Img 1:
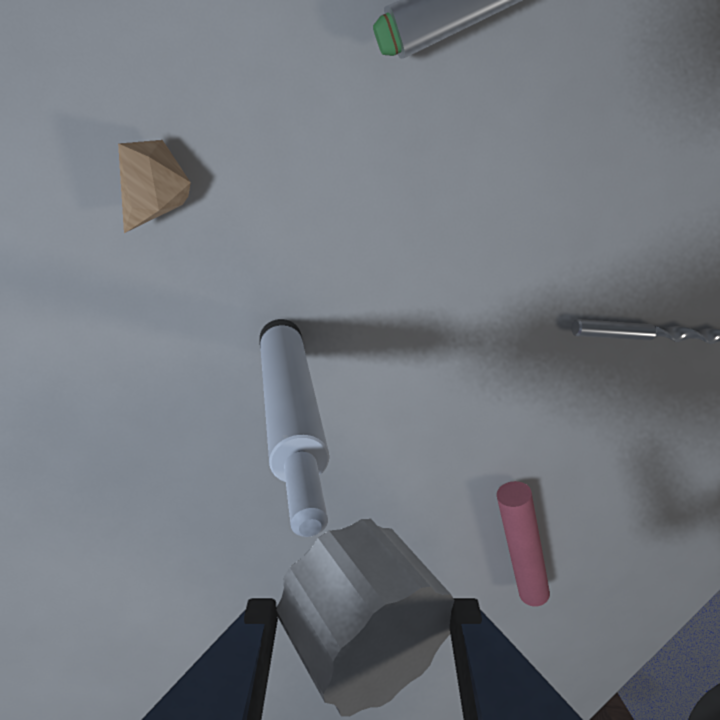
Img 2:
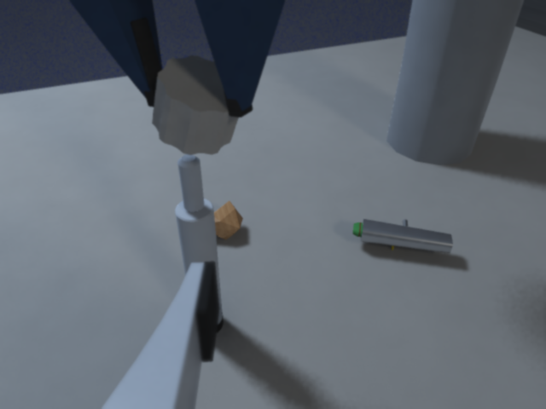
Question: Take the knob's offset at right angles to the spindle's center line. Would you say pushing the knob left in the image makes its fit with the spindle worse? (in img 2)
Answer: No
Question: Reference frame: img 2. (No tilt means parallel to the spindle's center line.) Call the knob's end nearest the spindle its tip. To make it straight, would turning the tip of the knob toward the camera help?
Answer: Yes
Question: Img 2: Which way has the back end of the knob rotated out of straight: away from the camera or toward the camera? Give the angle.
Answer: Toward the camera, 16°
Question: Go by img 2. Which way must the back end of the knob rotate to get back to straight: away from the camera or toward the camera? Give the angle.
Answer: Away from the camera, 16°
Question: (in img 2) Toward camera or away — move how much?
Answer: 3 mm away from the camera.
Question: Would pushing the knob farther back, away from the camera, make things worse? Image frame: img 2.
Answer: No
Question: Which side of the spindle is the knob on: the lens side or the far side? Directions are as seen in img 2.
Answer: the lens side
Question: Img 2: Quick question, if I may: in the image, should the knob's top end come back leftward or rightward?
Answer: It should come back 14° leftward.
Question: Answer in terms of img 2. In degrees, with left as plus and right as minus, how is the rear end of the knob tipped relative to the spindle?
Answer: -14°
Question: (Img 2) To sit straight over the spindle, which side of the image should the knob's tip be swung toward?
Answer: Right
